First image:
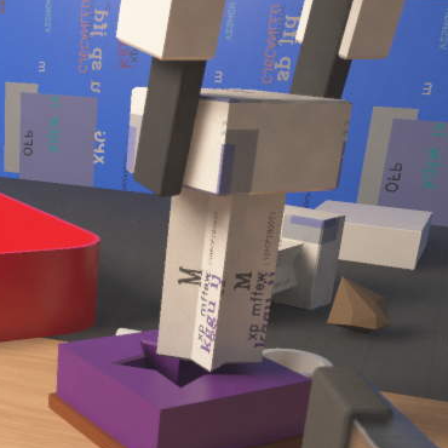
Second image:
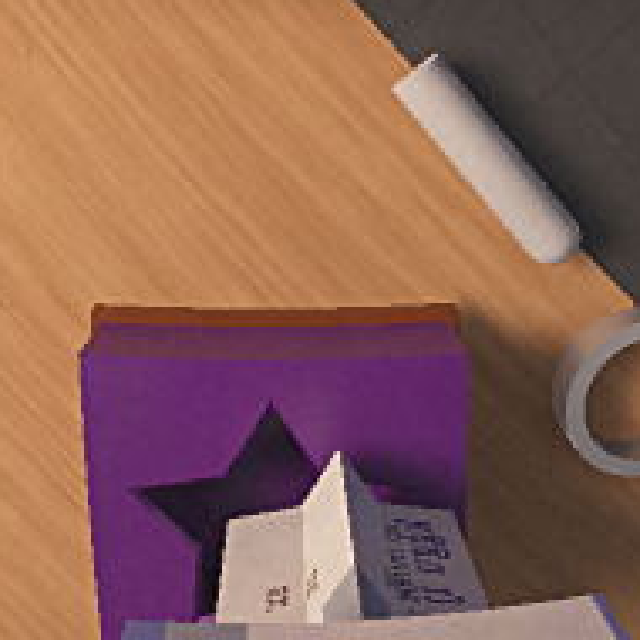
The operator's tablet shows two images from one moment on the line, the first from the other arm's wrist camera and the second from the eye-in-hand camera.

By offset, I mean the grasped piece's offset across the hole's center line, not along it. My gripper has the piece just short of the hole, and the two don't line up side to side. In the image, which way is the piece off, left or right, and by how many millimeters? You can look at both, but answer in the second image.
Right, 10.8 mm

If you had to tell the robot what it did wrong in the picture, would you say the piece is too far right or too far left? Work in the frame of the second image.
I'd say it's too far right.

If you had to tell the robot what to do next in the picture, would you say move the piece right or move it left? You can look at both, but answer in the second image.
I'd say move it left.

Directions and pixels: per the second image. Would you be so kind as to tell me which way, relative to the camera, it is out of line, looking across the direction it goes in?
Away from the camera
